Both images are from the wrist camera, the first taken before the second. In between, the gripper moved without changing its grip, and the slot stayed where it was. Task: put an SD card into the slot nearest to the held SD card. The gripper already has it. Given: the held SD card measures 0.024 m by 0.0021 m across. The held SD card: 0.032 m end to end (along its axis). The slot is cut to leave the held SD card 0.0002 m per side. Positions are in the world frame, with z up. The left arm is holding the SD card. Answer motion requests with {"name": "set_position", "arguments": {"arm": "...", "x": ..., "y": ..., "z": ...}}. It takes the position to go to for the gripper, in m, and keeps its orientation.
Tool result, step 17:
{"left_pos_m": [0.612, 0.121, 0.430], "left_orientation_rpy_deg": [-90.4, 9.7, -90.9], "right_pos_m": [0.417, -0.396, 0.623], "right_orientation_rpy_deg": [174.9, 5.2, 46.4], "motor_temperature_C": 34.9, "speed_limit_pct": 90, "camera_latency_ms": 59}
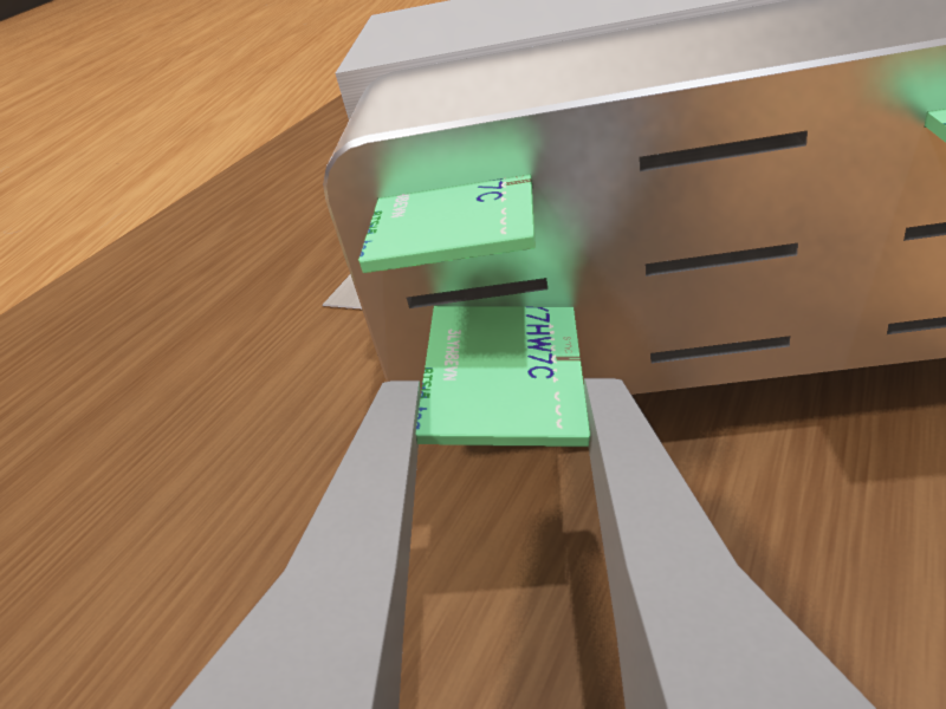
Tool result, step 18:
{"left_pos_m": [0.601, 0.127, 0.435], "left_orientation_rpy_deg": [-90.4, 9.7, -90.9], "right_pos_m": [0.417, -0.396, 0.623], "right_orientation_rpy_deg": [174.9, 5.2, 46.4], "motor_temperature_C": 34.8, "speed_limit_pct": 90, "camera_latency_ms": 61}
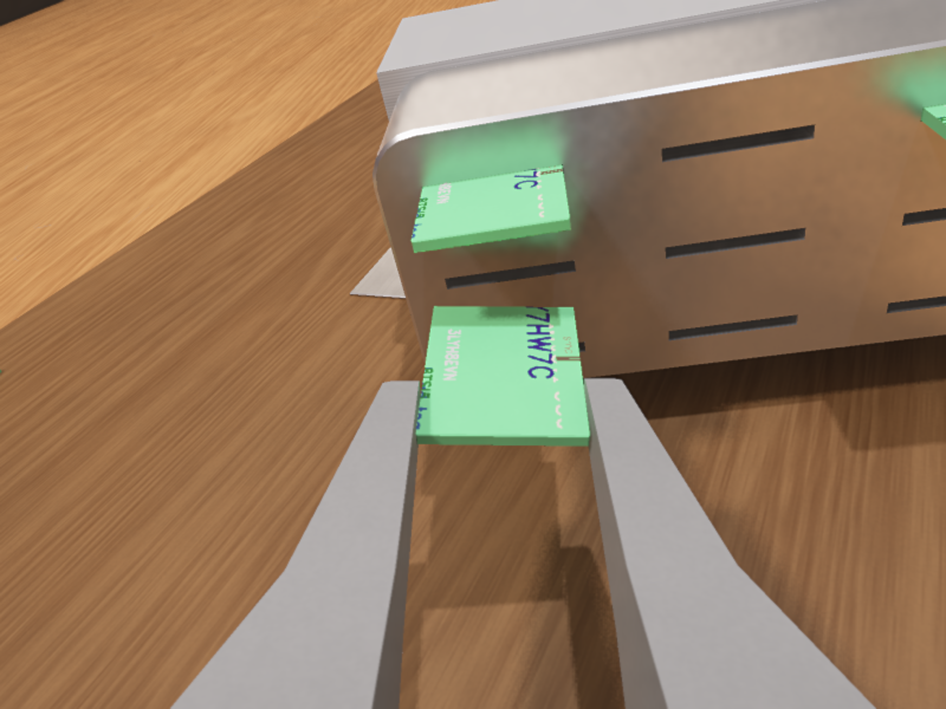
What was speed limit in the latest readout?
90%

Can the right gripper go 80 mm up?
{"name": "set_position", "arguments": {"arm": "right", "x": 0.417, "y": -0.396, "z": 0.703}}

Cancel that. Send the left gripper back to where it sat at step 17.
{"name": "set_position", "arguments": {"arm": "left", "x": 0.612, "y": 0.121, "z": 0.430}}
